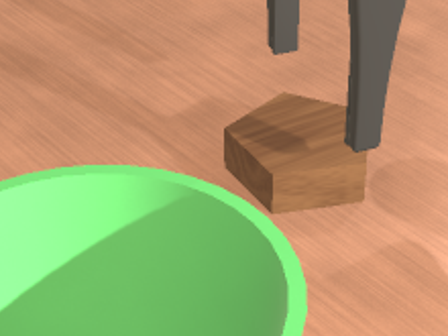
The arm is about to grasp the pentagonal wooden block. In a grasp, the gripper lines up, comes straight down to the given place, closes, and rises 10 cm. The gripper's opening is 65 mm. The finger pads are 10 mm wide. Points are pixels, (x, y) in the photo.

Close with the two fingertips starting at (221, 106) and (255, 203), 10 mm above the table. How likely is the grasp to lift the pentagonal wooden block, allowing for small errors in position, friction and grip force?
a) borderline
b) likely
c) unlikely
a
